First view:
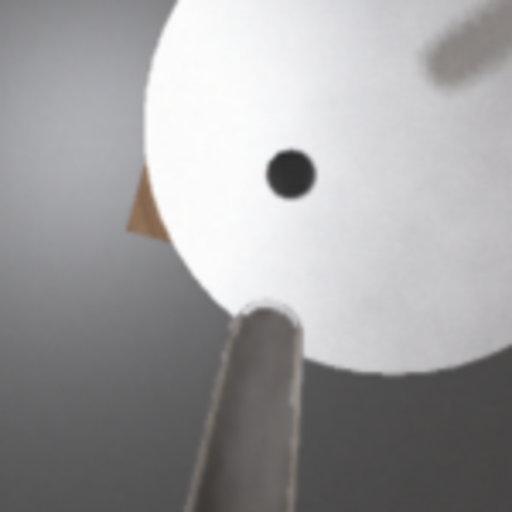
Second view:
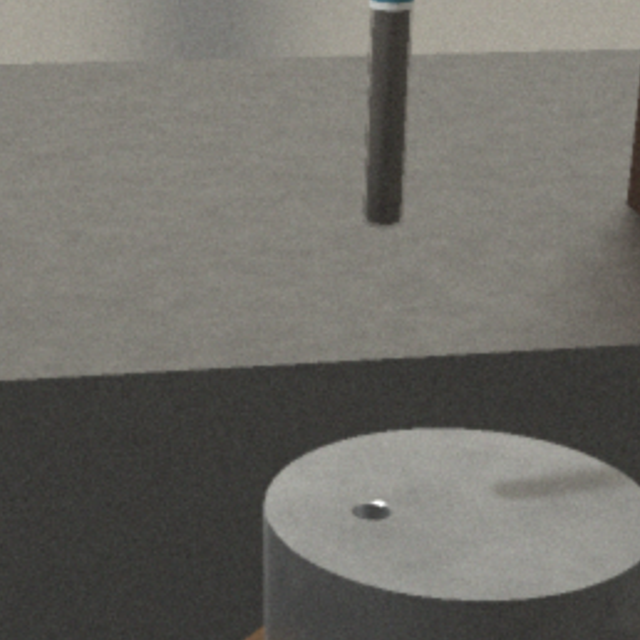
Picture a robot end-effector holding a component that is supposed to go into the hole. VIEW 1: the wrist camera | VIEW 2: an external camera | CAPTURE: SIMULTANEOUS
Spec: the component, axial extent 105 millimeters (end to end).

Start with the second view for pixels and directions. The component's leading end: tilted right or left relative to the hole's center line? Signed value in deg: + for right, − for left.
0
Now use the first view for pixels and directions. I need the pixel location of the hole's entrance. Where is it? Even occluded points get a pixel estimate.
(290, 174)
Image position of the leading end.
(266, 333)
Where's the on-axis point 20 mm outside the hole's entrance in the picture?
(286, 202)
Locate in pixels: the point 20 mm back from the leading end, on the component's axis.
(255, 407)
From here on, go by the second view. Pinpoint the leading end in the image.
(383, 223)
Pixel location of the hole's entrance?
(371, 510)
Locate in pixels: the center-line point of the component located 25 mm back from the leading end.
(387, 122)
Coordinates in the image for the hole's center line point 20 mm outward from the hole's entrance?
(374, 443)
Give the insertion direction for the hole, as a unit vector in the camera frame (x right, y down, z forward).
[-0.01, 0.88, 0.47]
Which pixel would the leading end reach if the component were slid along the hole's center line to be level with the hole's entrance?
(371, 510)
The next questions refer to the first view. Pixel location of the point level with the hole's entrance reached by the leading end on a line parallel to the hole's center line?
(290, 174)
